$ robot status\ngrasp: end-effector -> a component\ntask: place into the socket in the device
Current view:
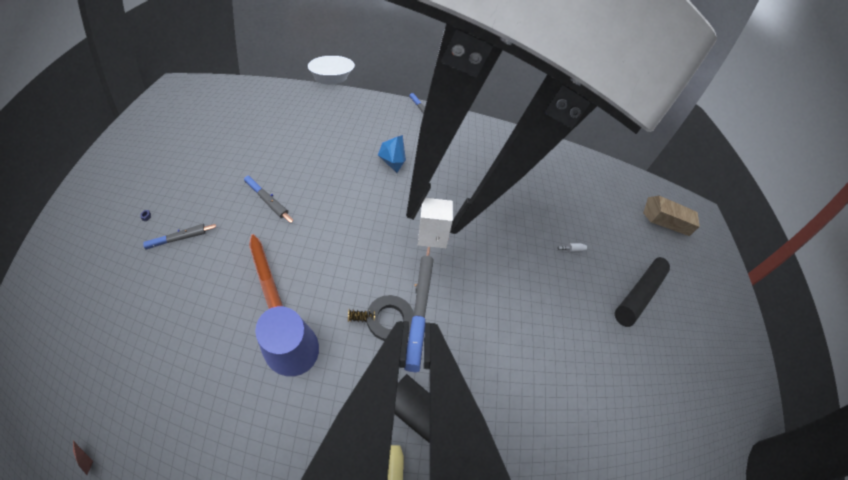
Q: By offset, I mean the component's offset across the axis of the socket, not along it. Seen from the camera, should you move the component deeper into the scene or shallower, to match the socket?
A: Deeper
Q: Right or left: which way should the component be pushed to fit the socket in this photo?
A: It should be pushed to the right.
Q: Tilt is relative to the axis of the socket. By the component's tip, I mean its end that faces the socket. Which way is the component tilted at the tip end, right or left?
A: Right
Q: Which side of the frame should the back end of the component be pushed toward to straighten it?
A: Right
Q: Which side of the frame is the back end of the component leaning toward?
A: Left
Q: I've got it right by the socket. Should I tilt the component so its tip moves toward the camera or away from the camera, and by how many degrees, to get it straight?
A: Tip toward the camera, 9°
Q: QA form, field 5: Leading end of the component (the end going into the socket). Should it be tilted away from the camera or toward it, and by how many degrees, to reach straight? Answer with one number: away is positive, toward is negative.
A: -9°
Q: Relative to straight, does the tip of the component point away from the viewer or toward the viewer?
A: away
